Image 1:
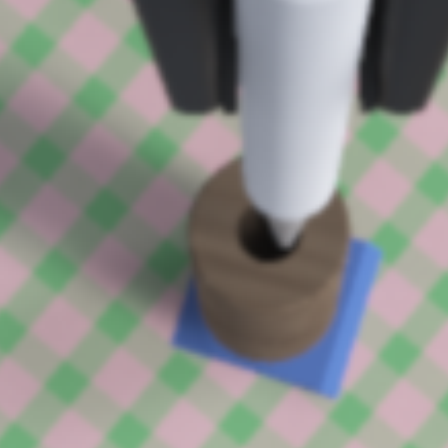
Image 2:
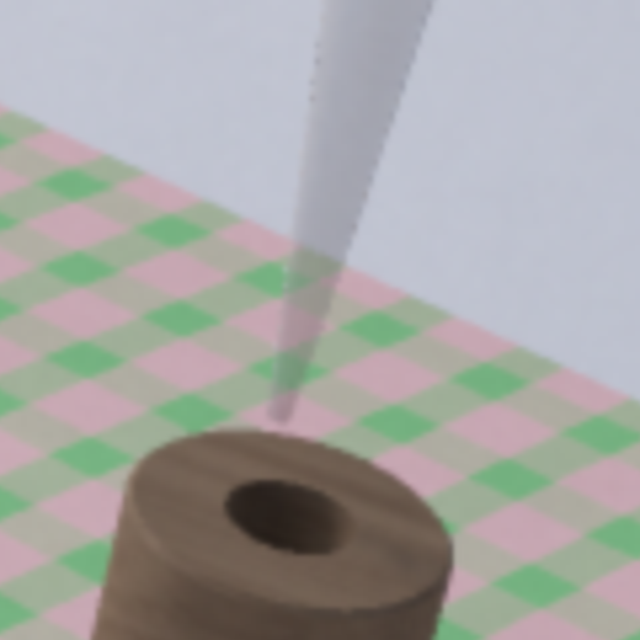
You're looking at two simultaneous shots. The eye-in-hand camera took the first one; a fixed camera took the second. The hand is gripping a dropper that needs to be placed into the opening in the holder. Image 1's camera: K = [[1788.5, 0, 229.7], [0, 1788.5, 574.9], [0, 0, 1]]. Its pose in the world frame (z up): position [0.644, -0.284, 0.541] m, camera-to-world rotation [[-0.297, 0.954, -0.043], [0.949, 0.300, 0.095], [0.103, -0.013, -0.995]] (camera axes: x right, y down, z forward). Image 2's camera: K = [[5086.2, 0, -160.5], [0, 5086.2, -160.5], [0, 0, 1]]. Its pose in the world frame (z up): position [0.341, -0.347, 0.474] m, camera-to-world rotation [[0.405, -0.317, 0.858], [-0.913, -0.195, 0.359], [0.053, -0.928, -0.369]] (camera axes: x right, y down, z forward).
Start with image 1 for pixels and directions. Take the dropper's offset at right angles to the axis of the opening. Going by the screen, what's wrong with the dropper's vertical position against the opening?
It's low

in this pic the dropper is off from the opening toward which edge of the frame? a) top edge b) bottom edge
b

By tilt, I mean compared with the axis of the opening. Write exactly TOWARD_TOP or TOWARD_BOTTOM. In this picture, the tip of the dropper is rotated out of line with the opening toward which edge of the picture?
TOWARD_TOP

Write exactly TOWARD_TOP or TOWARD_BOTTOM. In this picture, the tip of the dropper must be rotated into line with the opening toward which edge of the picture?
TOWARD_BOTTOM
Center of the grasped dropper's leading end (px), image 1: (285, 241)
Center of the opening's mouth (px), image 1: (269, 230)
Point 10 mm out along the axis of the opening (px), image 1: (269, 209)
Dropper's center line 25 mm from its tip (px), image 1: (288, 195)
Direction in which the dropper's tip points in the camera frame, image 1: [0.02, 0.00, 1.00]
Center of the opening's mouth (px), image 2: (290, 517)
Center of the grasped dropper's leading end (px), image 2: (278, 416)
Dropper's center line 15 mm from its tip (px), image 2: (332, 188)
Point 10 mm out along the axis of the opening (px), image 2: (326, 371)
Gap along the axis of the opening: 5.0 mm
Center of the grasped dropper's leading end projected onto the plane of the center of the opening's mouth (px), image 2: (261, 488)
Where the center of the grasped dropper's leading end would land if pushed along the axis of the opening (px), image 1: (284, 251)

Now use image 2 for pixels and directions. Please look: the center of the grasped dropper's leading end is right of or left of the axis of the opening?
Left

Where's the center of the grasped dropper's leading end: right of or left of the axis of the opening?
Left

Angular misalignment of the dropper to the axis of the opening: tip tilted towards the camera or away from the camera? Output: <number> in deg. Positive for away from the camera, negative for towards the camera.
-2.7

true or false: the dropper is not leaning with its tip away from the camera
true
